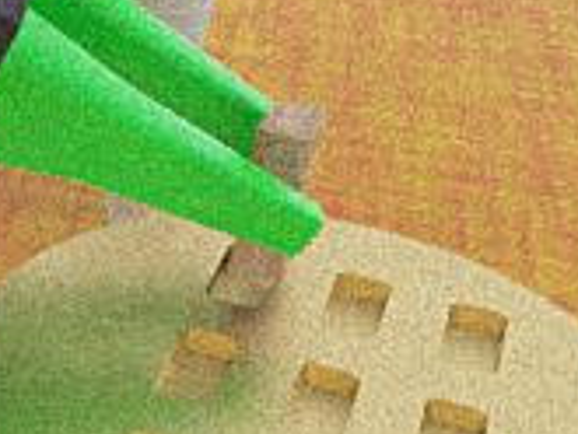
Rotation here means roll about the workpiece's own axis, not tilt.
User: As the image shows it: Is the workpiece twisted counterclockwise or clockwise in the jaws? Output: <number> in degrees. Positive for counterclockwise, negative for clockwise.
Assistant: -14
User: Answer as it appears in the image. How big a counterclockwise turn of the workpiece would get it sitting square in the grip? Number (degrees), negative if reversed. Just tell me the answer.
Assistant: 14
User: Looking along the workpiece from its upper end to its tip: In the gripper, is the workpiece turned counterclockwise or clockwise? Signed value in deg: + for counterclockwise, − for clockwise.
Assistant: -14
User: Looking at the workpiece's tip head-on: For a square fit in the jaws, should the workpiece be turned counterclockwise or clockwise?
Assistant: Clockwise
